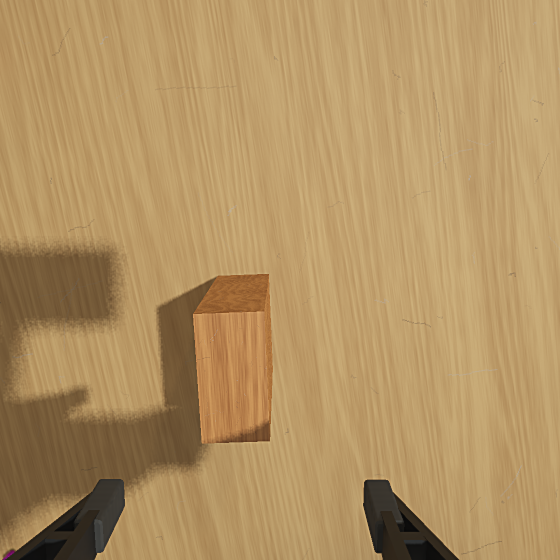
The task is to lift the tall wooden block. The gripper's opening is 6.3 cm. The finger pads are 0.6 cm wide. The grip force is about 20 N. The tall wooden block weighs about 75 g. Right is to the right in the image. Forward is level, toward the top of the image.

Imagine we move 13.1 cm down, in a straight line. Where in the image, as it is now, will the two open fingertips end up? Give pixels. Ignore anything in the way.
(197, 345) and (324, 345)

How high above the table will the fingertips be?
2.7 cm

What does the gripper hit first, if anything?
Nothing

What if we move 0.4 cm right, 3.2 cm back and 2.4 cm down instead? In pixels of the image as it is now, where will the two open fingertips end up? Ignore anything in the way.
(163, 541) and (362, 542)

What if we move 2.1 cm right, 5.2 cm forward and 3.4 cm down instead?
(215, 275) and (419, 275)

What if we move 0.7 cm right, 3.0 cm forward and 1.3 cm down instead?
(156, 368) and (383, 369)
